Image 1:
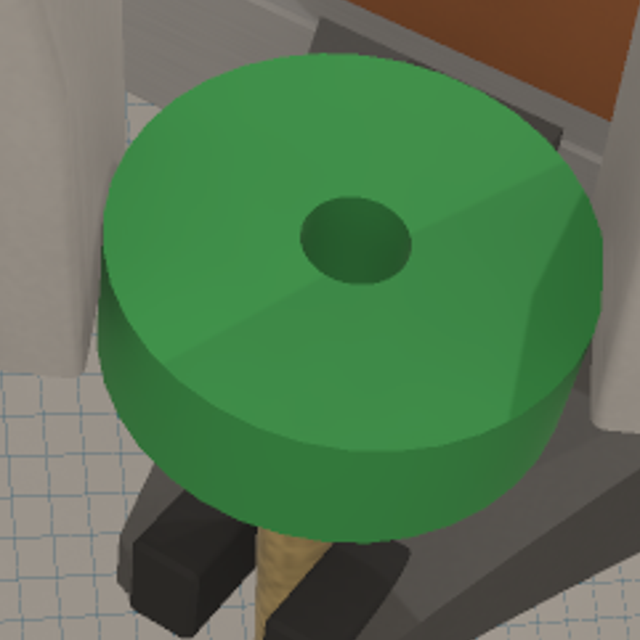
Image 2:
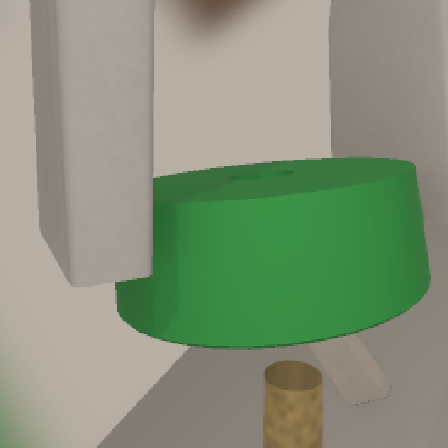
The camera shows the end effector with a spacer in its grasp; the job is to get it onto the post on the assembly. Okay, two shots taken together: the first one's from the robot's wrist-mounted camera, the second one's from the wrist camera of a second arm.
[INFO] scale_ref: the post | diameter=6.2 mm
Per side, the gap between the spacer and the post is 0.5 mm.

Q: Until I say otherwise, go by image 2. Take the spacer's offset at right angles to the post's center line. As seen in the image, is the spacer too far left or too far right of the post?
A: Too far left

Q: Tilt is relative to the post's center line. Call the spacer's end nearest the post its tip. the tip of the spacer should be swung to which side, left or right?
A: left
